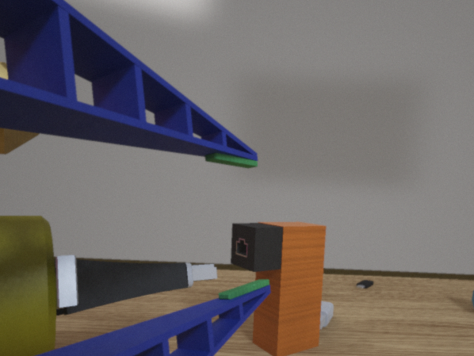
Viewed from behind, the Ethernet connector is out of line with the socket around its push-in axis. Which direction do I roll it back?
Clockwise

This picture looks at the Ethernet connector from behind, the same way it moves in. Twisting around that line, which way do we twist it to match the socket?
Clockwise.

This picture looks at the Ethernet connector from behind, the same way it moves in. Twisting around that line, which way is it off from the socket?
Counterclockwise.

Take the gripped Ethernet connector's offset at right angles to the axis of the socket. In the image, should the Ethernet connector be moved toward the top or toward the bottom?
Top

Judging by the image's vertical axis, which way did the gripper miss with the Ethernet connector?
Down
